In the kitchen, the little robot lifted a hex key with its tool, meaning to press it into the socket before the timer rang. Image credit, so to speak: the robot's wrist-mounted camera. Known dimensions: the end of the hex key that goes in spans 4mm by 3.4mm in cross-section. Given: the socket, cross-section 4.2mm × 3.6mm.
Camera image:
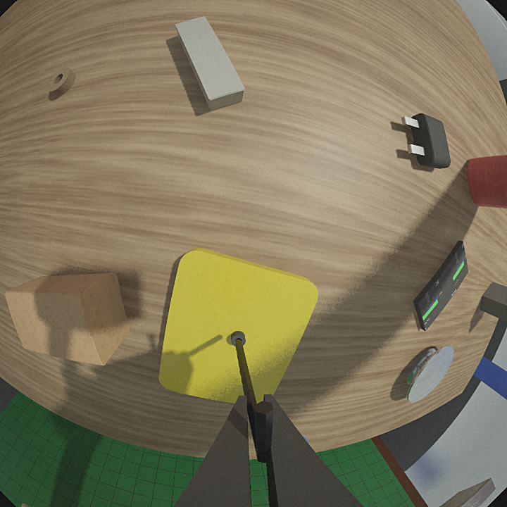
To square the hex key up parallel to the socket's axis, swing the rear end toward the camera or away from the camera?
away
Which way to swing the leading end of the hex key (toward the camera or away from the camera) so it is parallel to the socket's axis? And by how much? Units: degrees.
toward, 2°
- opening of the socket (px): (238,341)
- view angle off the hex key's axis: 32°
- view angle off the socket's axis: 33°
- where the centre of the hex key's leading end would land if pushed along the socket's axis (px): (237,331)
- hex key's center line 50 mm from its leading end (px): (255,422)
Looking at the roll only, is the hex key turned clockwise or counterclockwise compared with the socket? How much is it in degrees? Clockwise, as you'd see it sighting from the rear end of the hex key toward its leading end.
Unclear from this view: probably between 11° clockwise and 29° counterclockwise. I'd look again from closer, or from another side.
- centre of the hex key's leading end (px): (238,342)
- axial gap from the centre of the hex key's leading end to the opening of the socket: 11 mm
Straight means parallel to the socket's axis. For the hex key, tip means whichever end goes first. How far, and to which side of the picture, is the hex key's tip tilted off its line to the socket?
2° to the left
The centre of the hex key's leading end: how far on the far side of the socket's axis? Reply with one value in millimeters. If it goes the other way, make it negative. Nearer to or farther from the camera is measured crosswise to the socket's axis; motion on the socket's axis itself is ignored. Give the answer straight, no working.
-7
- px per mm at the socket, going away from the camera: 1.5
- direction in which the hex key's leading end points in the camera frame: [-0.15, -0.14, 0.98]
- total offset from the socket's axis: 7 mm
